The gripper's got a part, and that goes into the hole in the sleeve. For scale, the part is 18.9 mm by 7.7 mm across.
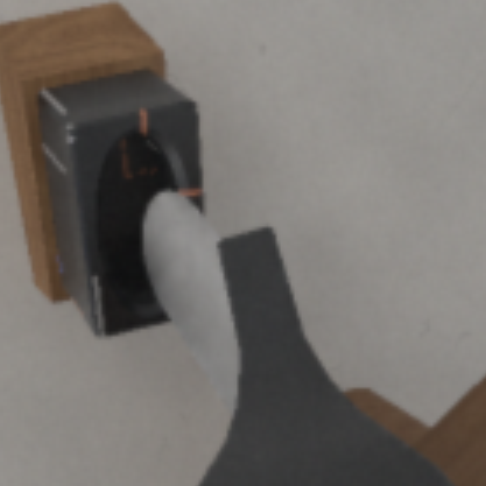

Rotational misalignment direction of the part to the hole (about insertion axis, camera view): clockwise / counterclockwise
counterclockwise
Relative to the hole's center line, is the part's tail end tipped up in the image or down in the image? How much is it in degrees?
Down, 8.3°
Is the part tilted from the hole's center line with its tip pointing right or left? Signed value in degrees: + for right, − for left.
-1.1
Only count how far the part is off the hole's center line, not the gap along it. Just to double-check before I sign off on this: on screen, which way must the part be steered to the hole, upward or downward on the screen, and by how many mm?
Upward, 1 mm
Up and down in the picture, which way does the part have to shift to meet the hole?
Up
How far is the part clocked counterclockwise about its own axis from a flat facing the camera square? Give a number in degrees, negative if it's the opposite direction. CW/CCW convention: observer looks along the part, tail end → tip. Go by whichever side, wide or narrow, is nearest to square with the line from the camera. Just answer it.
-13.8
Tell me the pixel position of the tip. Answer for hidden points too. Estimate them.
(179, 259)
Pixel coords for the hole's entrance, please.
(145, 225)
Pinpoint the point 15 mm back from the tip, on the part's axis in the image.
(235, 339)
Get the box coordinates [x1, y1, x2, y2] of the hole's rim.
[103, 136, 185, 308]
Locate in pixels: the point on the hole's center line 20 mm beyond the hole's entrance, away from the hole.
(212, 300)
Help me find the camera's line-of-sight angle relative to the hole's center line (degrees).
28.5°
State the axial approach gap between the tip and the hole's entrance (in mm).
7 mm
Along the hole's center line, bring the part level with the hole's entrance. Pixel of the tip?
(157, 234)
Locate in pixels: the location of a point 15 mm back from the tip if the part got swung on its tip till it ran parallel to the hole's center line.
(235, 320)
